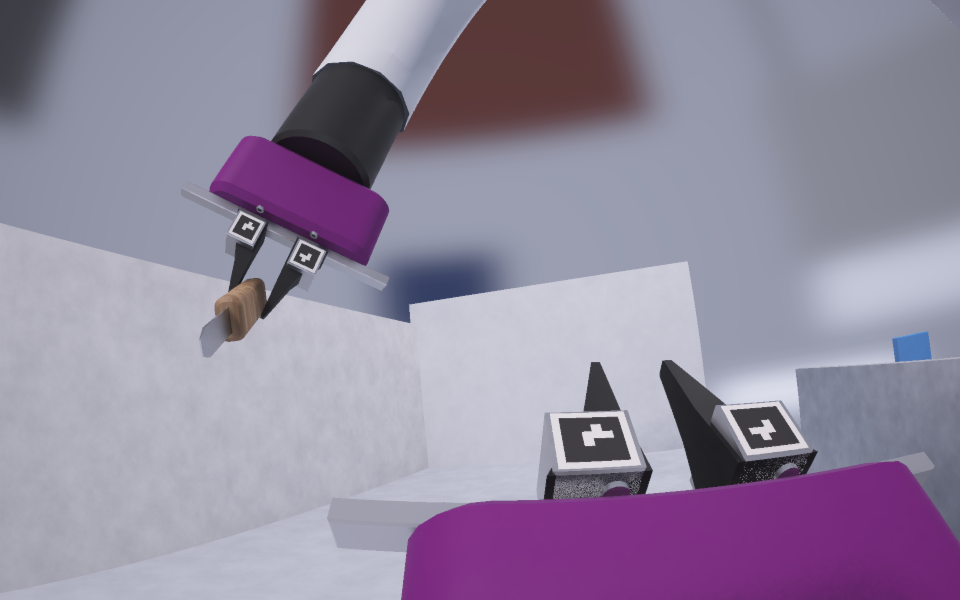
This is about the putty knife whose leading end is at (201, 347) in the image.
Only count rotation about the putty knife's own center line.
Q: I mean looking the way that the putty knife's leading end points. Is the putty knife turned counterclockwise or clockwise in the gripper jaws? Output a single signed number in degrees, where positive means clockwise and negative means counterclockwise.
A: 31
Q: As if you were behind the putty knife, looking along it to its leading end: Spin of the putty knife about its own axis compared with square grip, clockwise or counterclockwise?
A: Clockwise
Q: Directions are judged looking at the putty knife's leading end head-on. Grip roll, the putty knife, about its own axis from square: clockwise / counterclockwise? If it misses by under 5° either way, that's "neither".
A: Counterclockwise
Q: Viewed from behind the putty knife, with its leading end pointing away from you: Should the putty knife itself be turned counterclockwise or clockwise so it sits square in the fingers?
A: Counterclockwise
